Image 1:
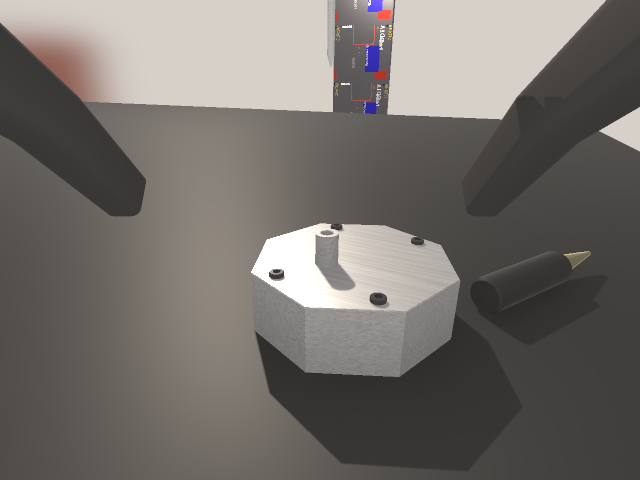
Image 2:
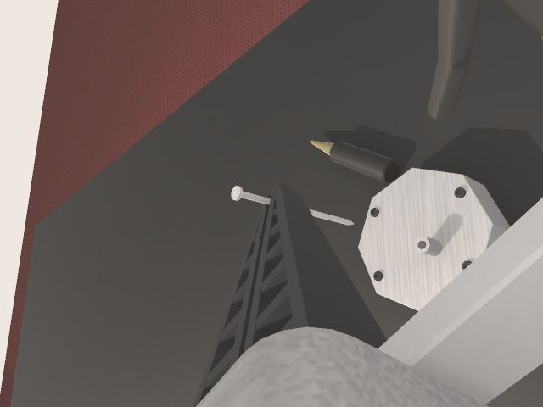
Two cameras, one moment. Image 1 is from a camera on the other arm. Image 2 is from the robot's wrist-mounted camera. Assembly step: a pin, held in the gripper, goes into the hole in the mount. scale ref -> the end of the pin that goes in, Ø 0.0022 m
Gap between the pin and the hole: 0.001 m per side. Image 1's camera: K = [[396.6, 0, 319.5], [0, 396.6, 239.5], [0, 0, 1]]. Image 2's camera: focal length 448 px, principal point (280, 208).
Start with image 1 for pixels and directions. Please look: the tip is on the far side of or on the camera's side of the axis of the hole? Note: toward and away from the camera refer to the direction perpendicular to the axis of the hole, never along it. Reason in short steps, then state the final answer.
Image 1: tip at (330, 67), hole at (327, 232)
Image 2: tip at (353, 223), hole at (421, 244)
Let g be the gap along the axis, d the offset away from image 1's camera, and s the offset to the right in image 1
s ≈ 0.3 mm
In image 1 it looks 49.6 mm out along the axis: 0.93 g + 0.37 d = 49.6
In image 2 it looks -1.0 mm across the axis (down is positive): 0.72 d - 0.69 s = -1.0
Solving: g = 53.8 mm, d = -1.1 mm
Final answer: Camera's side
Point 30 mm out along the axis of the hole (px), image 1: (328, 147)
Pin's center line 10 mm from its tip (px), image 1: (331, 29)
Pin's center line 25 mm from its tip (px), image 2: (311, 212)
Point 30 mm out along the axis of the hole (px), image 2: (386, 235)
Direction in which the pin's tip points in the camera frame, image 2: [0.73, 0.19, 0.65]
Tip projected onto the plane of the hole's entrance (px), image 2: (423, 242)
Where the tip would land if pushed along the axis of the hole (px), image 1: (327, 233)
